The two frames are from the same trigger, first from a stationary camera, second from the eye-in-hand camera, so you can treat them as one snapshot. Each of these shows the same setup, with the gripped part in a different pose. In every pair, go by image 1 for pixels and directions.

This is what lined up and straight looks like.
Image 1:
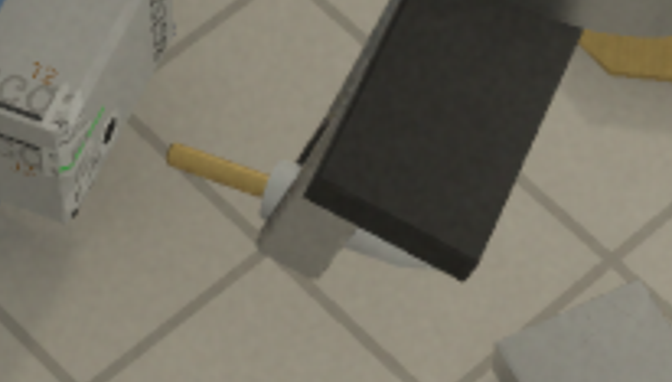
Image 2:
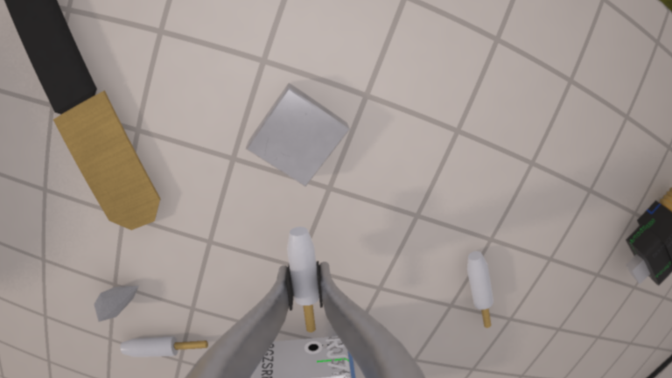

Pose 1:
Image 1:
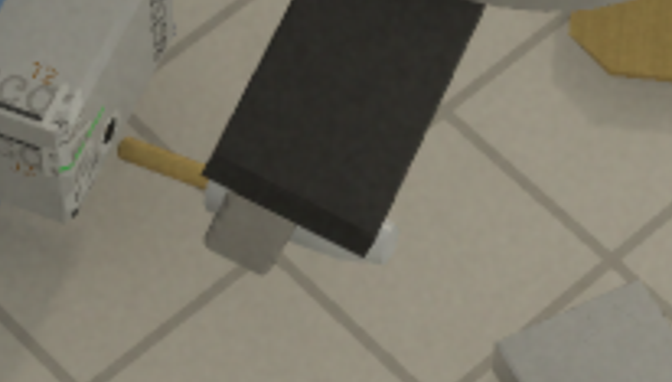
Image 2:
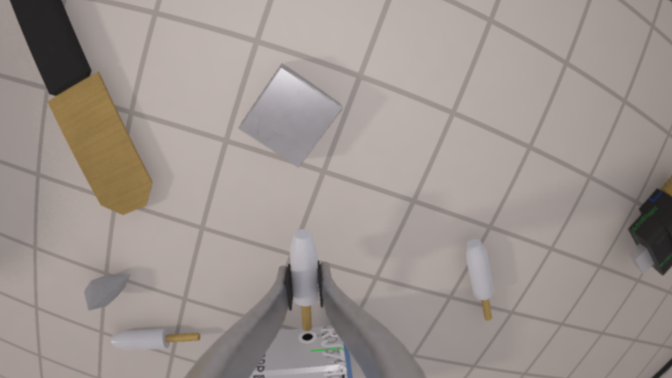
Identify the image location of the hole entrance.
[109, 131]
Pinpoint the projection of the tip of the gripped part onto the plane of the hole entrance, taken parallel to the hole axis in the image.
[110, 142]

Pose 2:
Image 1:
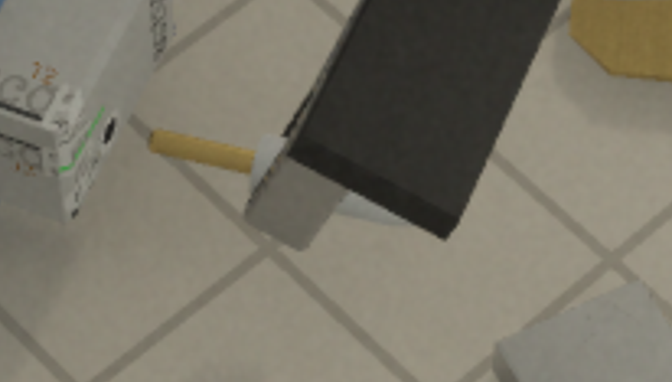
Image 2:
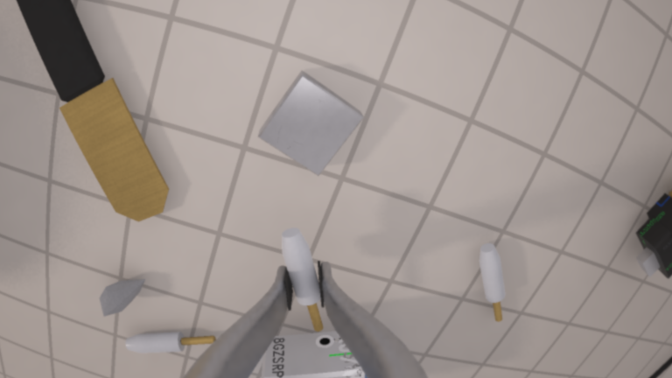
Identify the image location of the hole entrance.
[109, 131]
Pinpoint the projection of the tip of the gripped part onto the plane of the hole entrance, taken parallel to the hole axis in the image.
[114, 126]

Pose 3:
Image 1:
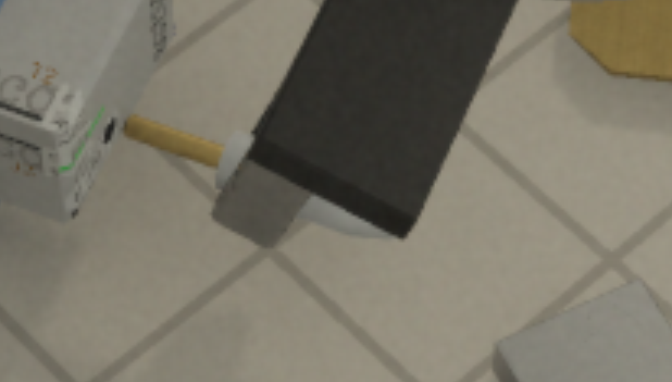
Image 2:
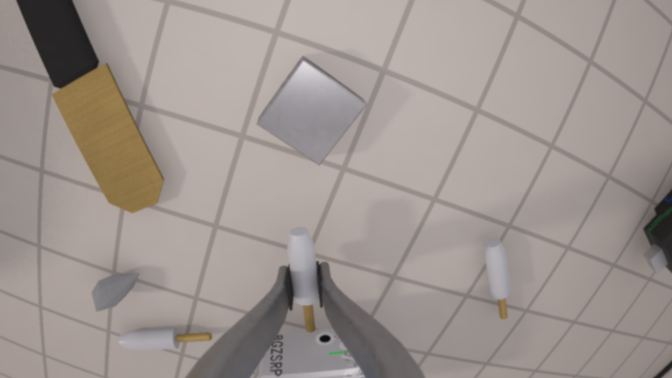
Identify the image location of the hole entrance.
[109, 131]
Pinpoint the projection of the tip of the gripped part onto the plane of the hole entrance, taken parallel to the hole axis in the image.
[125, 124]

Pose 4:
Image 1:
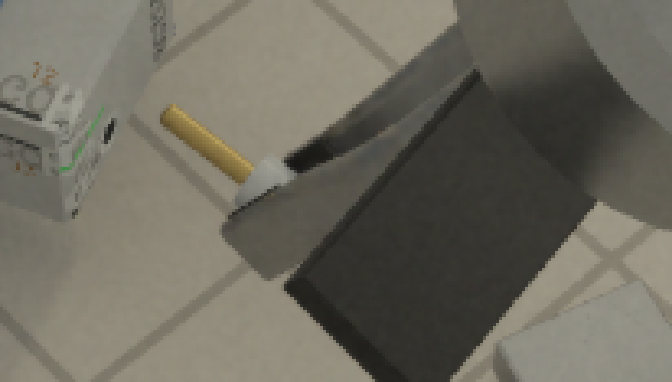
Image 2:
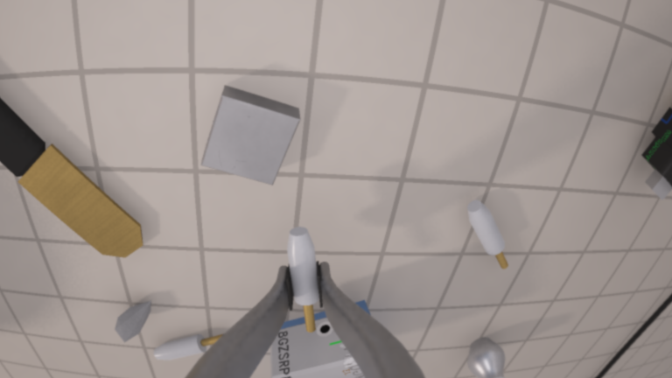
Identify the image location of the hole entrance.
[109, 131]
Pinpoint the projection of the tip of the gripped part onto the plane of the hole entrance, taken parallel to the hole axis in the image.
[118, 95]

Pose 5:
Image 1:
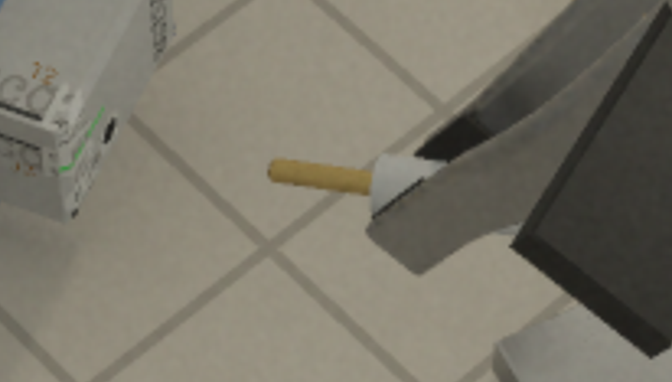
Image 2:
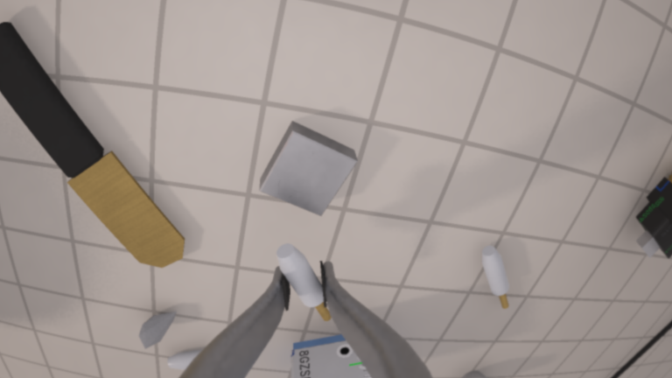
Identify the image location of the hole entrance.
[109, 131]
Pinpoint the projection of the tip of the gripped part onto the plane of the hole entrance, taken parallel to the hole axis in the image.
[117, 115]
